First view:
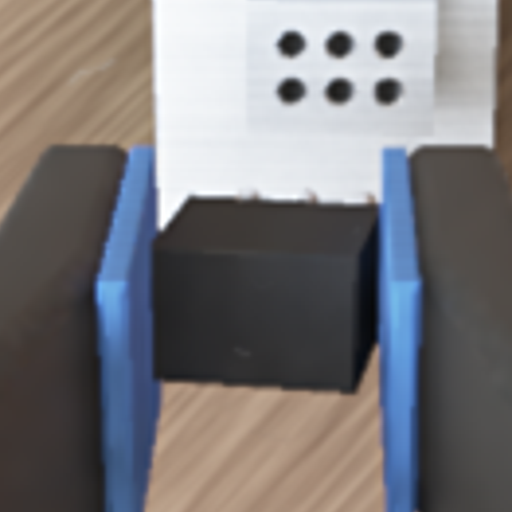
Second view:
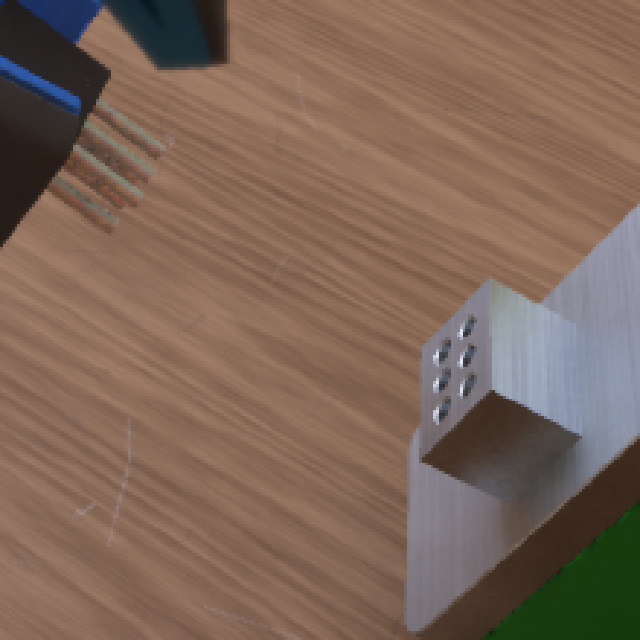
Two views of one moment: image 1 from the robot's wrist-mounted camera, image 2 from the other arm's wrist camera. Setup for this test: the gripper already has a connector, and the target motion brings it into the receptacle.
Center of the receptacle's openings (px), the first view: x=340, y=69
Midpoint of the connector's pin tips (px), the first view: x=307, y=227
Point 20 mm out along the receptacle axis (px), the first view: x=341, y=129
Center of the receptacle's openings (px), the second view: x=455, y=367
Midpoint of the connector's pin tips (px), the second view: x=137, y=190
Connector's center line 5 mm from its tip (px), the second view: x=102, y=164
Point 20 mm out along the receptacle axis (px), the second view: x=317, y=296
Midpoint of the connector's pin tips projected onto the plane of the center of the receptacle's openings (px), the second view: x=451, y=354
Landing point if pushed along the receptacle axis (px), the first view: x=310, y=76
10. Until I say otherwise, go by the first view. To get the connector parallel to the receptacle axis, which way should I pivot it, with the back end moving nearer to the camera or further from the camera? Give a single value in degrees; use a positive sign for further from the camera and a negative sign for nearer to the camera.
3
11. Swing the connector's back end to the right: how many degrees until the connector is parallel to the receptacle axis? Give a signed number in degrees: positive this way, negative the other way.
10
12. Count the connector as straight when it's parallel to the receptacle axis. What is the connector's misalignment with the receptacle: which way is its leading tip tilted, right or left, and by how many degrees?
Right, 10 degrees
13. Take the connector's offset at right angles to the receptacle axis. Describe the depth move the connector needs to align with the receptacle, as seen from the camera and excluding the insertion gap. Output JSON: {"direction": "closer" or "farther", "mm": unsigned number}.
{"direction": "closer", "mm": 1}
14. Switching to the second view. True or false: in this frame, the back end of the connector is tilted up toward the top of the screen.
True
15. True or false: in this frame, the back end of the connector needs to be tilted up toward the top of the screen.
False
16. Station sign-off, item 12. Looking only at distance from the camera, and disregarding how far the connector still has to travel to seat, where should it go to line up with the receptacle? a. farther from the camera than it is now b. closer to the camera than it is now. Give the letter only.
b
